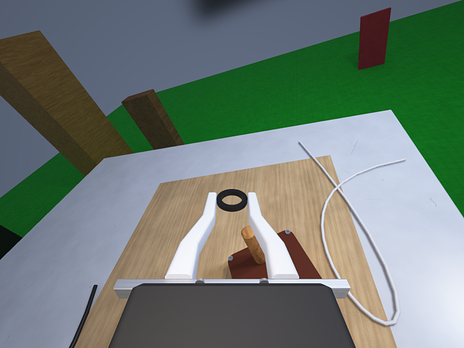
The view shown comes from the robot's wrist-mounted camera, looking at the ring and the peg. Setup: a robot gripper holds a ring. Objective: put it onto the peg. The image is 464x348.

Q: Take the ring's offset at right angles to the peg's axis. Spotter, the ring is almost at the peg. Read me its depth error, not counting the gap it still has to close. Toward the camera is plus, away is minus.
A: +4.8 mm

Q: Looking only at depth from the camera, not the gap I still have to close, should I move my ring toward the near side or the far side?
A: Toward the far side.

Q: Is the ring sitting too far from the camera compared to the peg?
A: No

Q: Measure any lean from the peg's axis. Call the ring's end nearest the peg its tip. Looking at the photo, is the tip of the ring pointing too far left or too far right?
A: It's pointing too far left.

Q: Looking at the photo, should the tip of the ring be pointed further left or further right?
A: It should be pointed further right.
